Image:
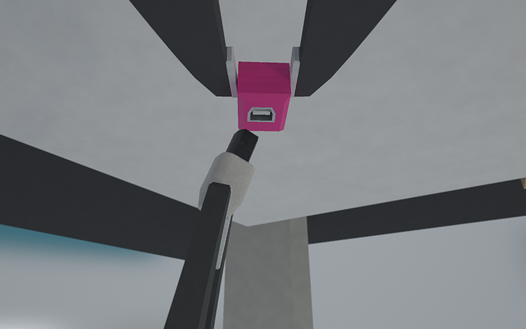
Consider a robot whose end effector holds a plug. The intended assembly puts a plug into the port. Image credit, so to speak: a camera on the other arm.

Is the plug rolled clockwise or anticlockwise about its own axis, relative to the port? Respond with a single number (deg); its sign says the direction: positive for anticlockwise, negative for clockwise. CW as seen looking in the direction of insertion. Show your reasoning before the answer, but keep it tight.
Across its tip, its midline runs from (238, 129) to (256, 141)
Matched to the port, that would run from (237, 132) to (258, 139)
So it's rolled about 27° clockwise
Answer: -27

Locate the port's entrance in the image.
(261, 114)

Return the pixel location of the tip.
(247, 135)

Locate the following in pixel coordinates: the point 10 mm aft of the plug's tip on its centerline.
(237, 158)

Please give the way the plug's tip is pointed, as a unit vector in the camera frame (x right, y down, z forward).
[0.34, -0.83, 0.44]

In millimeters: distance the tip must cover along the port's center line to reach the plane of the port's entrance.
9.1 mm

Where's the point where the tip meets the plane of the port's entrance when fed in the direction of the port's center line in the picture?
(248, 114)
